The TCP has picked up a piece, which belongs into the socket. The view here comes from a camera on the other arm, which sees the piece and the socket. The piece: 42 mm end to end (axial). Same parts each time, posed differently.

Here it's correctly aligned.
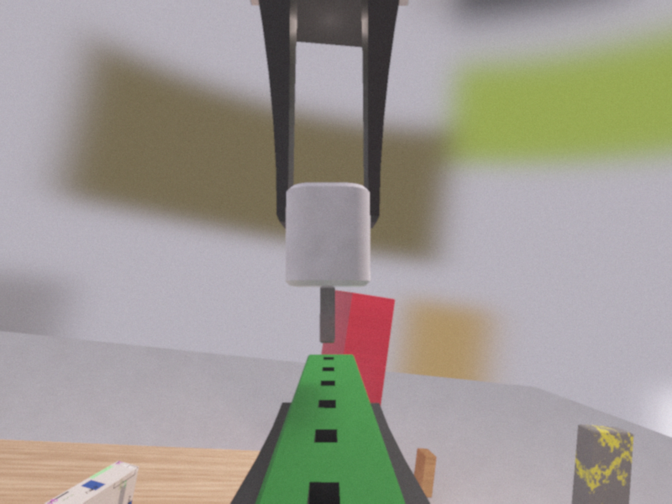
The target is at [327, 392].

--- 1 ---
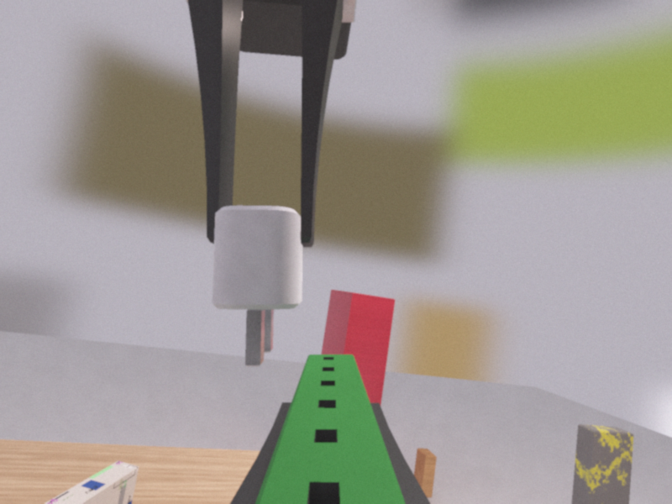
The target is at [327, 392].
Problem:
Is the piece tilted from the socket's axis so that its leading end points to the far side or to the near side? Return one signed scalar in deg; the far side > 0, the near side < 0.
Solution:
0

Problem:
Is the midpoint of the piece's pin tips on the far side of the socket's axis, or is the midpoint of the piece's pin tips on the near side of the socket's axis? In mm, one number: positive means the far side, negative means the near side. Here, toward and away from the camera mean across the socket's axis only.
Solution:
3

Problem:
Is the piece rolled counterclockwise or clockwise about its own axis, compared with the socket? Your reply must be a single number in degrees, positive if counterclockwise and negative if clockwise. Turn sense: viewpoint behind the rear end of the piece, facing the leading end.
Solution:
2

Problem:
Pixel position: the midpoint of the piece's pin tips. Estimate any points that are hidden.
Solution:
[260, 357]

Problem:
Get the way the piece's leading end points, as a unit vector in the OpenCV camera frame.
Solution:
[0.00, 0.99, -0.10]
